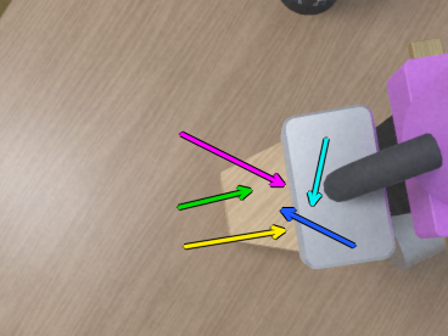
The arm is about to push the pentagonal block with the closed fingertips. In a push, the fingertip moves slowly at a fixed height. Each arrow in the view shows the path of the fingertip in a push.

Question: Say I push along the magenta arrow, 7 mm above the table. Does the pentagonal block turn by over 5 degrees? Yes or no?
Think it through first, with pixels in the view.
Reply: The push goes from [181, 134] to [282, 184].
In the view, it goes mostly right.
The center of mass is at [270, 201].
The push's line passes above the center of mass.
Pushing right, above the center of mass, turns it clockwise.
Answer: Yes
